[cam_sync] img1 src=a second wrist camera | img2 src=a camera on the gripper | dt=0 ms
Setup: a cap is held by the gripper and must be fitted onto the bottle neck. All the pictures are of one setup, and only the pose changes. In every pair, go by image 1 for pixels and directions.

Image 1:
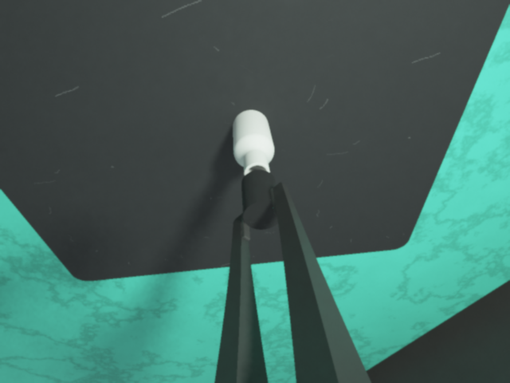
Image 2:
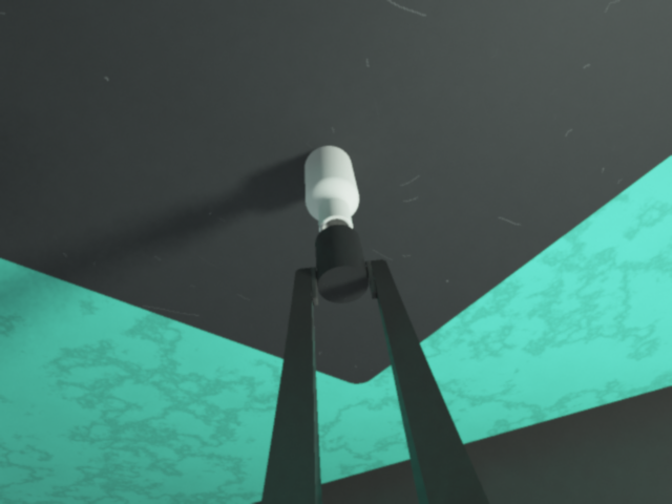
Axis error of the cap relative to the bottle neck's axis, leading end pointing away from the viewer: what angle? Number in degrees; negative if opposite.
0
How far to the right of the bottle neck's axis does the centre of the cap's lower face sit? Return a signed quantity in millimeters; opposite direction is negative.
0
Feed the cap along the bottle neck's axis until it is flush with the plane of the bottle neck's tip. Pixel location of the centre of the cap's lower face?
(257, 173)
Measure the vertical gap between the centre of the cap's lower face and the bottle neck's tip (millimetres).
10 mm

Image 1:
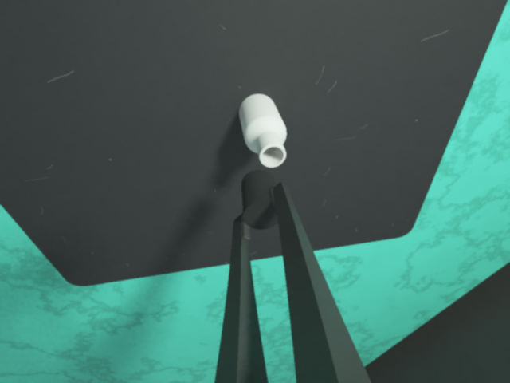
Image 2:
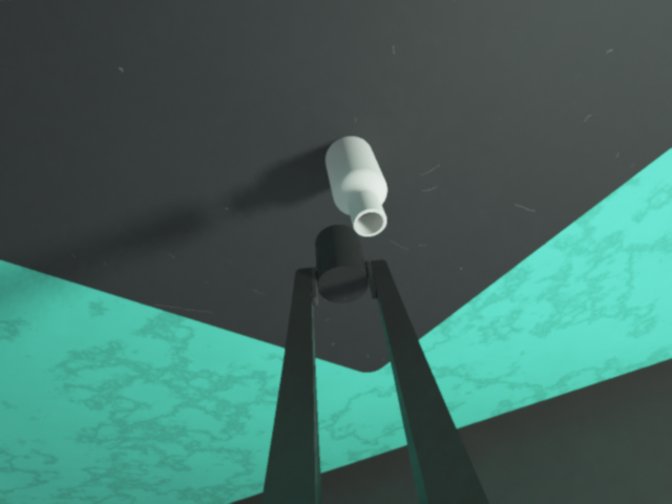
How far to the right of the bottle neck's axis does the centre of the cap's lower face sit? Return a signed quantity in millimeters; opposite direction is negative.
-13
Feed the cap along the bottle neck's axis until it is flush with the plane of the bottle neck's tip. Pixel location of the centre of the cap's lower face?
(256, 176)
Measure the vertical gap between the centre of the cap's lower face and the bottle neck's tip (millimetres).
8 mm

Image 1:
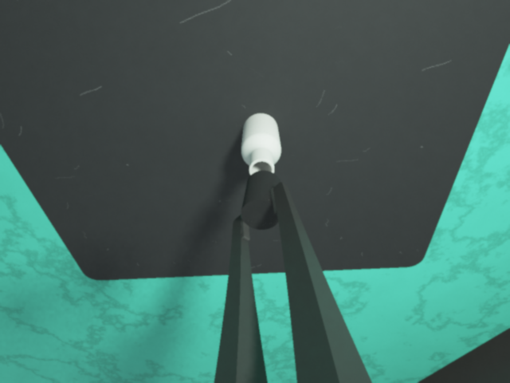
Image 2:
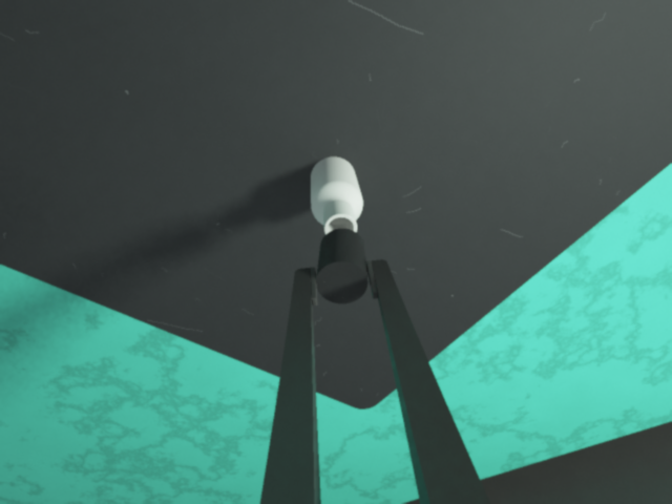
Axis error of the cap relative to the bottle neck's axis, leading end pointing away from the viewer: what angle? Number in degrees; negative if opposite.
-1
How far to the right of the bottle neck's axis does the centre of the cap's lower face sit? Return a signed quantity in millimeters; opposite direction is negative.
1
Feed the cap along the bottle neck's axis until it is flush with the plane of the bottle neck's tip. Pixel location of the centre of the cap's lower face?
(263, 172)
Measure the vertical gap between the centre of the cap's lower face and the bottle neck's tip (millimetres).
14 mm

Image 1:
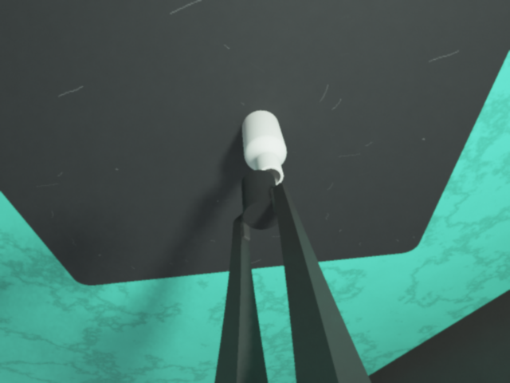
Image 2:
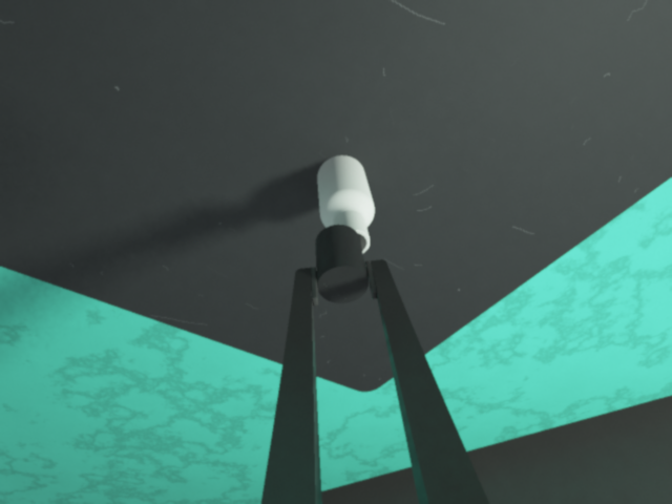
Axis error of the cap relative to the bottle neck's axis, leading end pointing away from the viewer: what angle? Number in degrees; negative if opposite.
0
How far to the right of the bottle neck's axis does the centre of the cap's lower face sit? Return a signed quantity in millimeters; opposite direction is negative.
-7
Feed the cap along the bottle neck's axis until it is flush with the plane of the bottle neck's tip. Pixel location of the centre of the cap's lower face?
(258, 181)
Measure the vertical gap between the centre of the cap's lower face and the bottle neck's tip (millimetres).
2 mm
